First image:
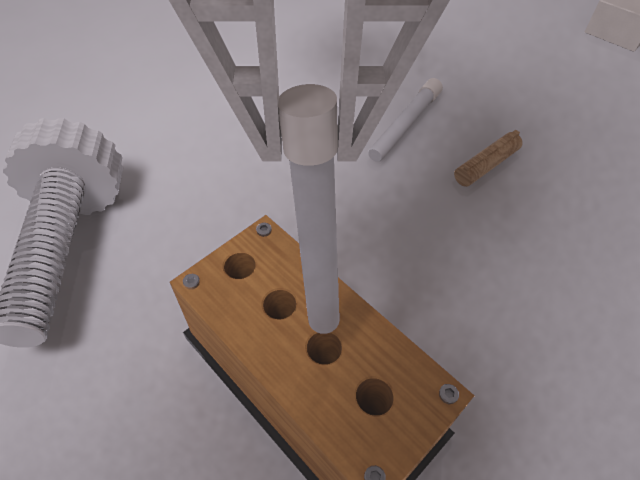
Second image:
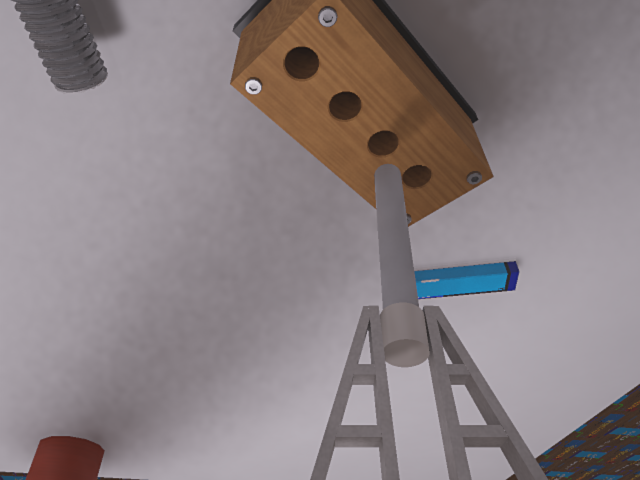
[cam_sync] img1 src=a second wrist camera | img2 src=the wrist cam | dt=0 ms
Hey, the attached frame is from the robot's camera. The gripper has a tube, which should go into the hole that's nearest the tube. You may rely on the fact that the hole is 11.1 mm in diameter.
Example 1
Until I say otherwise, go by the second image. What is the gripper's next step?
Swing the tube's tail end 2 degrees to the right and 6 degrees further from the camera, pivoting on its tip. Then guide it straight in.

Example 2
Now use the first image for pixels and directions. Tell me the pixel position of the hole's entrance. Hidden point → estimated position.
(324, 347)

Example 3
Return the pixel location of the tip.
(324, 321)

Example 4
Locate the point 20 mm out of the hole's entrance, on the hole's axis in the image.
(326, 317)

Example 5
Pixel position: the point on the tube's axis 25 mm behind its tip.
(319, 266)

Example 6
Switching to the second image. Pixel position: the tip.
(387, 173)

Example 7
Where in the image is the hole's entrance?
(383, 144)

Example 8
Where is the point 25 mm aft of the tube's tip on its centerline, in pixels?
(392, 220)

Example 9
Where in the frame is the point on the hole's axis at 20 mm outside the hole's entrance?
(389, 180)

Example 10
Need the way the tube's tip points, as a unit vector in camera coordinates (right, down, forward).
[0.06, -0.65, 0.76]

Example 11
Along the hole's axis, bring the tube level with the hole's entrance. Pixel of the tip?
(382, 143)

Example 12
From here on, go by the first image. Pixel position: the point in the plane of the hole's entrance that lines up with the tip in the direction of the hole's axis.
(322, 346)

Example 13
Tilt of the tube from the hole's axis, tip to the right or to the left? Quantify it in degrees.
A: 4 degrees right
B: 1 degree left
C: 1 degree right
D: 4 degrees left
A

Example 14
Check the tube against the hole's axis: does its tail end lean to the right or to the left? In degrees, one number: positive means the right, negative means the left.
-4

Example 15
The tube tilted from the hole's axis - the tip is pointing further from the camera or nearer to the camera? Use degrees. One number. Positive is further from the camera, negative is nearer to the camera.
-5

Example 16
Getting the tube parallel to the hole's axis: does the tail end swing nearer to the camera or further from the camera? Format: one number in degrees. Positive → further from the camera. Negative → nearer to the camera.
-5
